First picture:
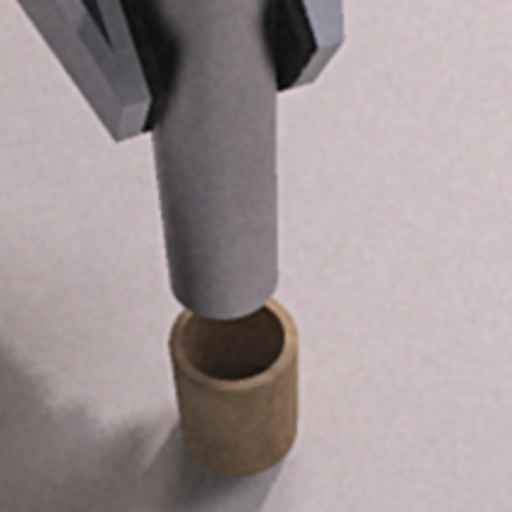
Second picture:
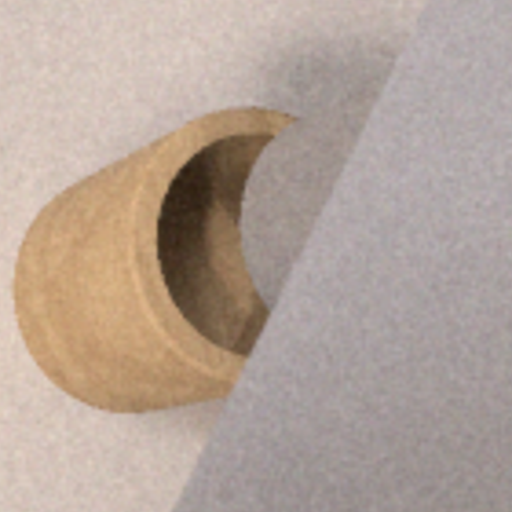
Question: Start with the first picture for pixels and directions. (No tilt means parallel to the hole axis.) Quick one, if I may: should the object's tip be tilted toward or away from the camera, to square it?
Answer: Away
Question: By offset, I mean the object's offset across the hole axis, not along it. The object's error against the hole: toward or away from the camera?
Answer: Away
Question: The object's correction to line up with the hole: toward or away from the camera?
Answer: Toward
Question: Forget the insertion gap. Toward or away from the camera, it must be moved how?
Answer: Toward the camera
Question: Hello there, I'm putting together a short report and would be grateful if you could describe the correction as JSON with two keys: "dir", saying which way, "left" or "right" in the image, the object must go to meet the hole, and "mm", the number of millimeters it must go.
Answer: {"dir": "right", "mm": 0.8}
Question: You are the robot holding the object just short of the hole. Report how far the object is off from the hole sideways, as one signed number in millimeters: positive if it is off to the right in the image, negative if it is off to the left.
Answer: -0.8 mm
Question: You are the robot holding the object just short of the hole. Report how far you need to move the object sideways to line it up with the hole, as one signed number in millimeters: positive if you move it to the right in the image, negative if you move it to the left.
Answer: +0.8 mm
